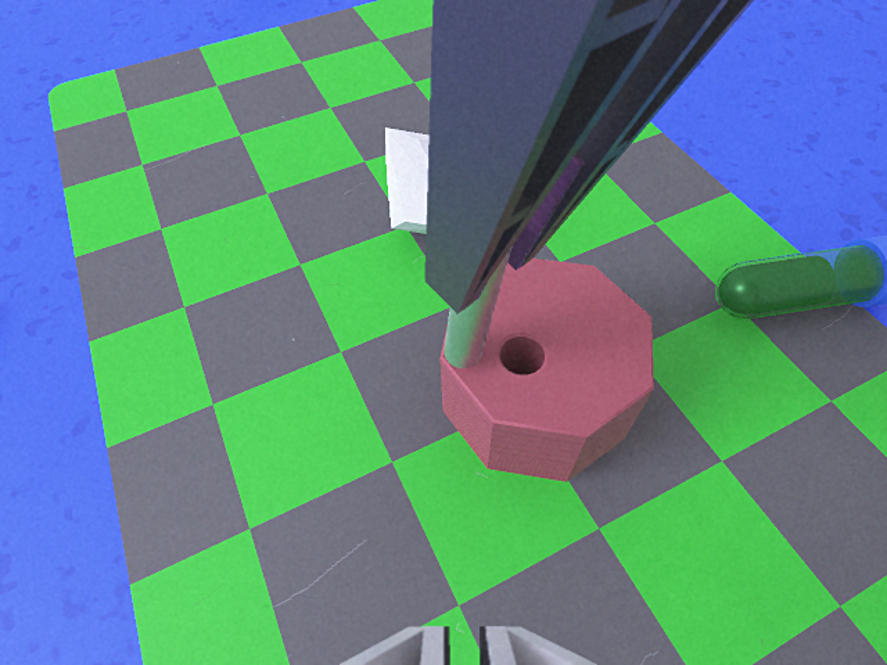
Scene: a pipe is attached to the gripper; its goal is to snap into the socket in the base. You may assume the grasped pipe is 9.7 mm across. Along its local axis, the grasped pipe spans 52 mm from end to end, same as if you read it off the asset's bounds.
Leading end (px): [463, 351]
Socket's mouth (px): [522, 353]
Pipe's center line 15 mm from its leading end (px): [468, 323]
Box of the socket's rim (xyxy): [499, 335, 545, 373]
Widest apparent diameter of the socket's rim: 46 px
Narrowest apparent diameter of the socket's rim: 38 px
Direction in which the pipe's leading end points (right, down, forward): [-0.06, 0.46, 0.89]
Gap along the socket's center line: 3 mm
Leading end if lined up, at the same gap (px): [523, 347]
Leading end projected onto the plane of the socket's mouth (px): [463, 357]
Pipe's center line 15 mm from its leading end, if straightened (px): [463, 316]
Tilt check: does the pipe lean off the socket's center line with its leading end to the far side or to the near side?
Far side
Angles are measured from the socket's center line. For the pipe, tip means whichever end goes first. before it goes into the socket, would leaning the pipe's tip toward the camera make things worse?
no
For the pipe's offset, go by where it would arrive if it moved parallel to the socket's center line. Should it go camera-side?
No.
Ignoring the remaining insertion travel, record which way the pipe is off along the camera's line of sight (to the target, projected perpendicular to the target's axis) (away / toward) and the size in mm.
Toward, 3 mm
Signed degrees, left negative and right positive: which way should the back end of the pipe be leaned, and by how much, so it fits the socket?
-5°
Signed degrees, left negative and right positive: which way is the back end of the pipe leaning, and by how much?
+5°
